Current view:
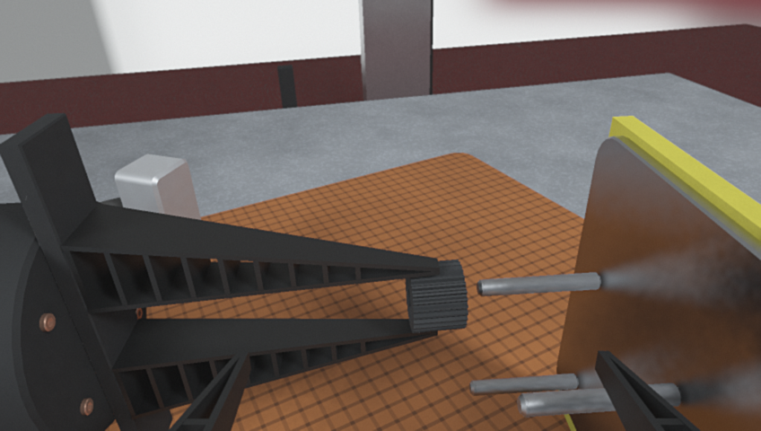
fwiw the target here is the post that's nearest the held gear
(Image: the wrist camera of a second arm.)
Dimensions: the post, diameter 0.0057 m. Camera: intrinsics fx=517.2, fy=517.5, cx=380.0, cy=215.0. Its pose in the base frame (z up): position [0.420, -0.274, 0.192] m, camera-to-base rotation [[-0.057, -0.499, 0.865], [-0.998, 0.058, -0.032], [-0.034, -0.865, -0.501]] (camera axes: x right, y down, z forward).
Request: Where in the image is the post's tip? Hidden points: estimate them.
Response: (477, 288)

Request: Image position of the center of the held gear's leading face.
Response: (460, 293)

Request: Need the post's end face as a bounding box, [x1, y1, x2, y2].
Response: [476, 282, 479, 294]

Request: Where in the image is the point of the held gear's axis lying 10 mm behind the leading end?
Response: (430, 296)

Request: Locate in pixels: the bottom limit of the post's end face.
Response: (478, 294)

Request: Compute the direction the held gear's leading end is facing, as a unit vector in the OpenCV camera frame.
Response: [1.00, -0.07, 0.05]

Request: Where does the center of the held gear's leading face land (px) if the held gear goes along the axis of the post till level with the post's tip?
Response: (478, 292)

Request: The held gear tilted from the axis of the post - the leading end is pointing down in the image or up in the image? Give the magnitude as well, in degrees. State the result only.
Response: 1 degree up

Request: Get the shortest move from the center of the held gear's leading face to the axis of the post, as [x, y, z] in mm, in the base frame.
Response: [0.9, 0.0, 1.0]

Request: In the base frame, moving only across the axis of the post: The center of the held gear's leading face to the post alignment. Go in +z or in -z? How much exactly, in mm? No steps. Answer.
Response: 1.0 mm +z

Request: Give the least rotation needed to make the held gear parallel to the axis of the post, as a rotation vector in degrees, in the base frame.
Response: [0, 0, -1]

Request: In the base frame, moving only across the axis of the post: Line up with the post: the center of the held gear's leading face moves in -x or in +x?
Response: +x
